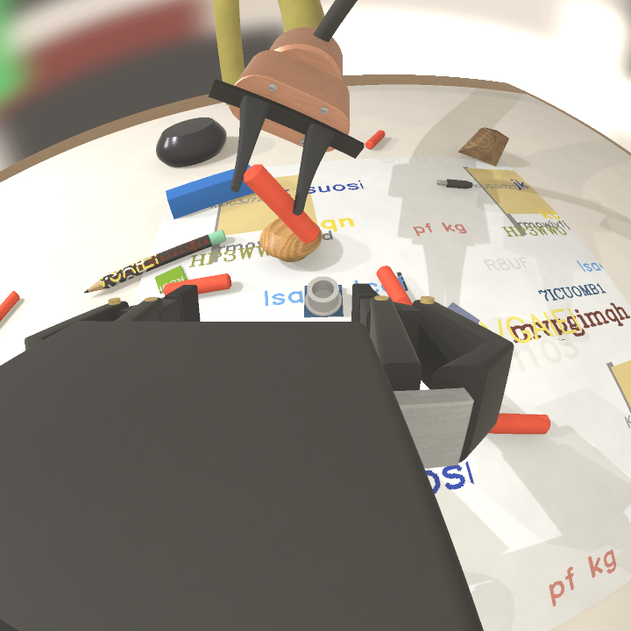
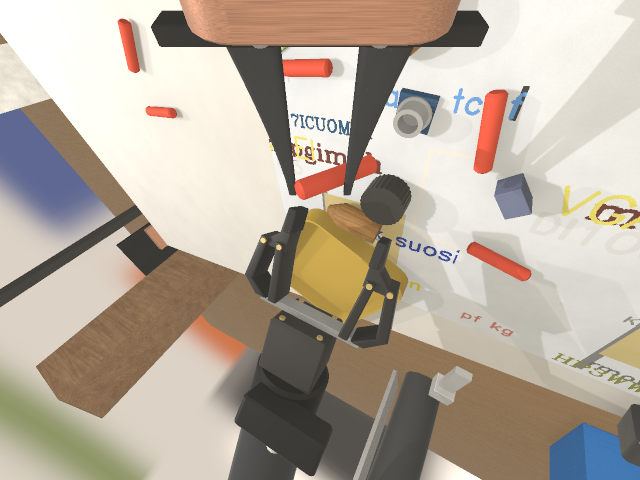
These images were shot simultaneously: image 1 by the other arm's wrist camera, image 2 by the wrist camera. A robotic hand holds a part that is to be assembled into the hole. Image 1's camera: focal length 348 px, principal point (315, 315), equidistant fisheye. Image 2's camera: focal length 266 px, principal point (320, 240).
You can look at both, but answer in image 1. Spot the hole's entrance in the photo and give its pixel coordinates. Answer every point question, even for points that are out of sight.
(322, 289)
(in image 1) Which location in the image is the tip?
(312, 236)
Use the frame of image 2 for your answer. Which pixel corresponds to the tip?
(373, 163)
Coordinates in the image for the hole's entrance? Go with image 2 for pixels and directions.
(407, 124)
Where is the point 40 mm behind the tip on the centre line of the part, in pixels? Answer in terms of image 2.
(313, 185)
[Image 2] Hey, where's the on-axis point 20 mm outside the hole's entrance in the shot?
(396, 141)
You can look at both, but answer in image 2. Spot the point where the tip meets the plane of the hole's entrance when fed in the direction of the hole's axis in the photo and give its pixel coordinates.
(401, 121)
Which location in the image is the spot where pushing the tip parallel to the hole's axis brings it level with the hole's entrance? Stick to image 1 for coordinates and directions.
(316, 288)
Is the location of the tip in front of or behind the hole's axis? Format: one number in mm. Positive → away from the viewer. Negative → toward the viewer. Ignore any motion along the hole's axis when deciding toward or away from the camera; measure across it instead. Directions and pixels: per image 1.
1
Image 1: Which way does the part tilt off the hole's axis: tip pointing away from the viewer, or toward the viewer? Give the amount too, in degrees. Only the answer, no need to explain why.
toward, 6°
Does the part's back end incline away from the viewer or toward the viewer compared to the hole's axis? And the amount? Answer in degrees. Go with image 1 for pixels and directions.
away, 6°
